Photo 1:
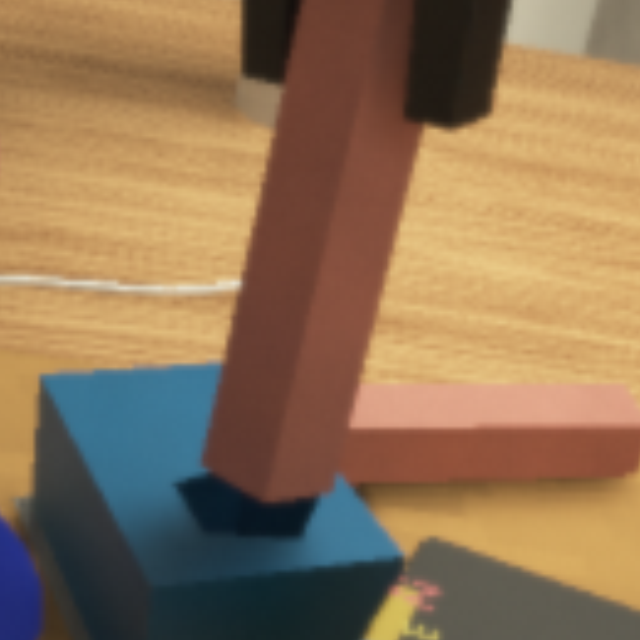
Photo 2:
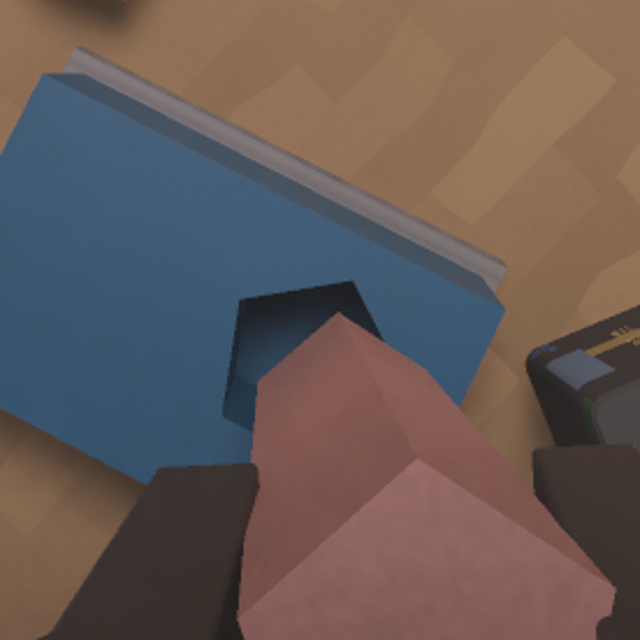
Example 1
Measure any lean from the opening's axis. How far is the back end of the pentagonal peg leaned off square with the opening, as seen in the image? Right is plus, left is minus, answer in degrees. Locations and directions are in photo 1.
5°
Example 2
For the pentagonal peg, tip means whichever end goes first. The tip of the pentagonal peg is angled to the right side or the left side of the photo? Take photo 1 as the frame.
It is angled to the left side.
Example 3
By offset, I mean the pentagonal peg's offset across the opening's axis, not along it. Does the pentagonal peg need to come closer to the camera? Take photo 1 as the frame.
No.
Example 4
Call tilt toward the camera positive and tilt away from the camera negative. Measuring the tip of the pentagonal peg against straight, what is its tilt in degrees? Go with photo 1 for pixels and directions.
+3°
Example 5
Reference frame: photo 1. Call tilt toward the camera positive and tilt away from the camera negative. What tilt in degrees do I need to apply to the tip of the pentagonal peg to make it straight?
-3°
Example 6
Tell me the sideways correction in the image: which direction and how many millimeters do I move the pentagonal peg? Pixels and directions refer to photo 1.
Left, 2 mm
